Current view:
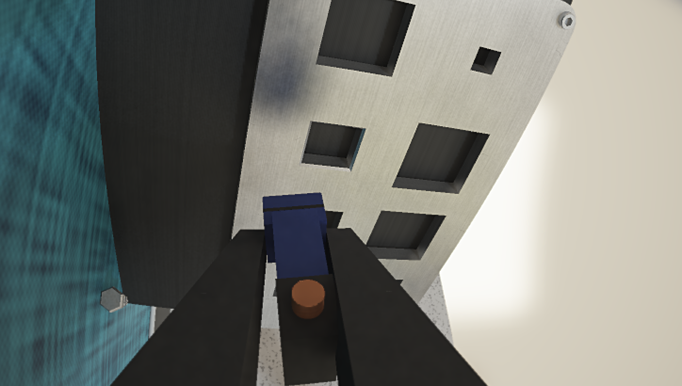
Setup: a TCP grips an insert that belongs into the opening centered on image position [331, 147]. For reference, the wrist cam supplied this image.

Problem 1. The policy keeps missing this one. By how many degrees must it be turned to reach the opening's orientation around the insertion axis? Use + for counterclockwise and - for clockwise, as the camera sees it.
-12°
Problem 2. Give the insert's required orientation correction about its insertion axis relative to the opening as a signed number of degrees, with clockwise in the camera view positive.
12°
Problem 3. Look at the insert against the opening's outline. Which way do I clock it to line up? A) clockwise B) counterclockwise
A
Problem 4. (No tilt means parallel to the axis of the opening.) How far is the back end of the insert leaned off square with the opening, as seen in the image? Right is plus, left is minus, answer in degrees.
2°
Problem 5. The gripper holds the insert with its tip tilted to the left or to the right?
The tip is tilted to the left.
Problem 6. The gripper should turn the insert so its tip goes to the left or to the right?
So the tip goes to the right.
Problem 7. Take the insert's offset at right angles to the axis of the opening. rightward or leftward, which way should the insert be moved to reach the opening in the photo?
rightward
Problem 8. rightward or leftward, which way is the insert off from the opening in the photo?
leftward
